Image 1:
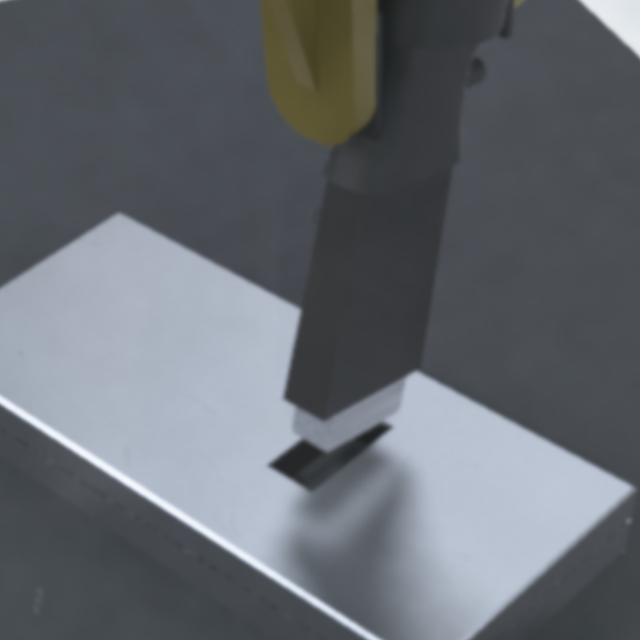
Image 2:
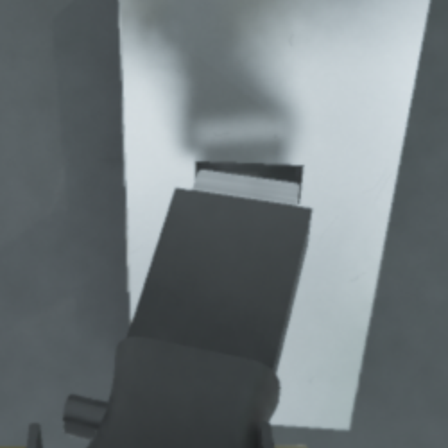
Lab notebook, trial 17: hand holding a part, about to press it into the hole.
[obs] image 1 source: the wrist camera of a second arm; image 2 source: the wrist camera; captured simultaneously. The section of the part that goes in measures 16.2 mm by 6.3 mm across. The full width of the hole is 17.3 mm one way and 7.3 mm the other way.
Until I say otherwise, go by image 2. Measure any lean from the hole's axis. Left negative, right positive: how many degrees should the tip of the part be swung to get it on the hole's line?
-11°

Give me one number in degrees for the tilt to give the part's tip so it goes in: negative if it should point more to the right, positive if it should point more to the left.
+11°

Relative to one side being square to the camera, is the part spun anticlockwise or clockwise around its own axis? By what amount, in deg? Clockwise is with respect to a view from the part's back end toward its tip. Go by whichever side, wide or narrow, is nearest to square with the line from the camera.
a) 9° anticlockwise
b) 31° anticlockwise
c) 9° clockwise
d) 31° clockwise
a

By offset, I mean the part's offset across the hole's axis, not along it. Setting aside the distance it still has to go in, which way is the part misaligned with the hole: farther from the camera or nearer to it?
Nearer

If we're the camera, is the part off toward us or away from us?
toward us
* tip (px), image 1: (345, 422)
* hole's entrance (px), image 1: (330, 446)
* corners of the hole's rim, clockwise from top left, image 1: (270, 465), (349, 404), (390, 427), (310, 489)
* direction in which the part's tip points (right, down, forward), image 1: [-0.05, 0.82, 0.57]
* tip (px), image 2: (247, 191)
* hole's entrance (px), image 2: (247, 182)
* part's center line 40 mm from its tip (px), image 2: (194, 379)
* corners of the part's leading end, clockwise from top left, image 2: (201, 169), (297, 183), (294, 213), (201, 198)
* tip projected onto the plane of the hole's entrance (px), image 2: (246, 172)
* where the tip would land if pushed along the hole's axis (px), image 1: (344, 452)
